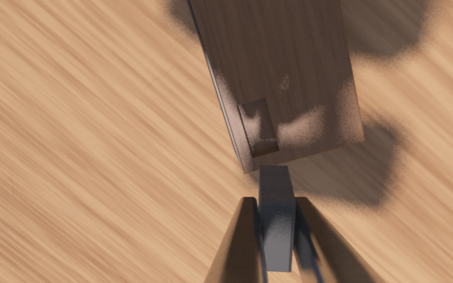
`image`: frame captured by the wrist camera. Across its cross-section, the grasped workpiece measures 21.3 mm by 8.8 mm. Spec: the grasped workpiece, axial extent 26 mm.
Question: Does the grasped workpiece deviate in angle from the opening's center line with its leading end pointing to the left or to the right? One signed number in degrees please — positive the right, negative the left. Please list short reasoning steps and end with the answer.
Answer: Leading end at (272, 194)
20 mm back along its center line: (275, 226)
If it were straight, that would be at (280, 229)
The difference has a component of 4.1 px to the left
At about 3.64 px/mm, that's 4.1 / 3.64 = 1.1 mm
Its rear end leans asin(1.1 / 20) = 3° that way, so its leading end points to the right
=> 3
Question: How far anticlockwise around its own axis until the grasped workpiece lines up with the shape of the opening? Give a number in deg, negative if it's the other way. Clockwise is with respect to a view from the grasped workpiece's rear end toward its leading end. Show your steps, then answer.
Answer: Across its leading end, its midline runs from (261, 194) to (282, 194)
Matched to the opening, that would run from (261, 196) to (282, 192)
So it's rolled about 17° clockwise
=> 17
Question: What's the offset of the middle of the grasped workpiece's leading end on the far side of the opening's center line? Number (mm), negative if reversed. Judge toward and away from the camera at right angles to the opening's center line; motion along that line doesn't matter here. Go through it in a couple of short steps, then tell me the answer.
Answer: Leading end at (272, 194), opening at (258, 128)
Gap along the axis ≈ 44.1 mm
Pushed straight in, it lands at (260, 146)
Its miss has a component of 17.4 px further from the camera
Scale that way ≈ 2.16 px/mm
Offset = 17.4 / 2.16 = 8.1 mm
=> 8.1
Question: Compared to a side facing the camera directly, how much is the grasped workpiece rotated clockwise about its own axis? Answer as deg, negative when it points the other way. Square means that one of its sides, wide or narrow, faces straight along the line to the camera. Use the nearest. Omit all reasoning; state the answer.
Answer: 8
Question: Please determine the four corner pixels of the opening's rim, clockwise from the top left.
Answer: (236, 105), (265, 97), (279, 150), (252, 158)
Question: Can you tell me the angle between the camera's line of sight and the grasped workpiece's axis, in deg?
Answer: 26°
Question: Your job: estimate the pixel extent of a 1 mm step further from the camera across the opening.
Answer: 2.2
